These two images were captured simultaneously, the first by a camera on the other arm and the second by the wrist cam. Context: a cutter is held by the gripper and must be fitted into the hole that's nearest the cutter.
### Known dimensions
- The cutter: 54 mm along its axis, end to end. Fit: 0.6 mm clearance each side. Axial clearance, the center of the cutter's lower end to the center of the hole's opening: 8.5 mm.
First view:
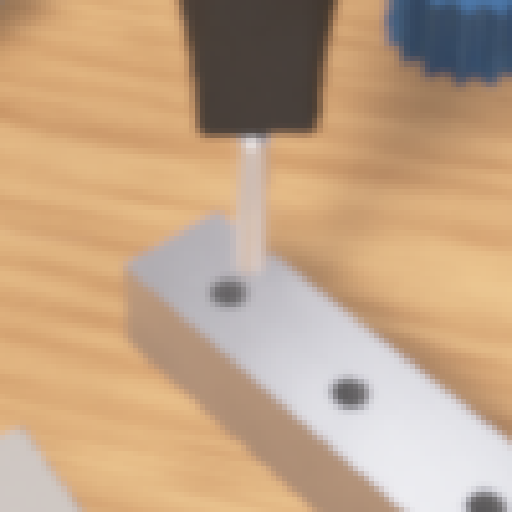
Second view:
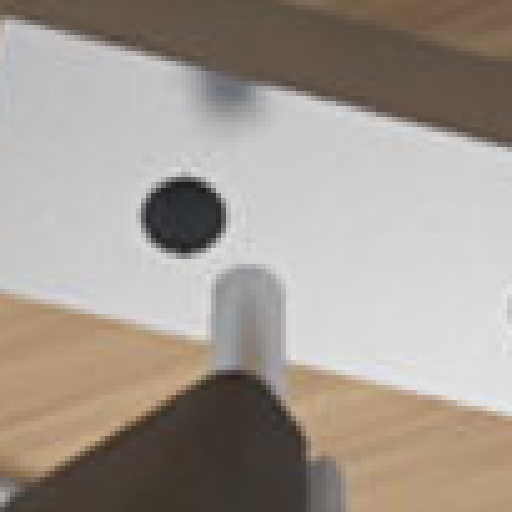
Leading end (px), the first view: (250, 266)
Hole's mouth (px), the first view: (229, 292)
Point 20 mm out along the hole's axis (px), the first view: (231, 189)
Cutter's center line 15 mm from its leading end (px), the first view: (253, 185)
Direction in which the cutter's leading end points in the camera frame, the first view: [-0.02, 0.82, 0.57]
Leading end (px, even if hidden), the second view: (248, 293)
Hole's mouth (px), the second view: (183, 216)
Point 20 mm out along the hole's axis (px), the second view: (173, 372)
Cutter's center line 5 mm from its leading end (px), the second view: (247, 331)
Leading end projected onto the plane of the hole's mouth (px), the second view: (248, 231)
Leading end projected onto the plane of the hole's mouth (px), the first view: (249, 308)
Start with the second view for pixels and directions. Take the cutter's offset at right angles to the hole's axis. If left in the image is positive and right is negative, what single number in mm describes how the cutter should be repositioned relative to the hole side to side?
+4.2 mm
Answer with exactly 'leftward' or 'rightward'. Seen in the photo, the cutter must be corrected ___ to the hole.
leftward
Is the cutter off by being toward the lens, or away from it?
Away from the lens, 0.9 mm.
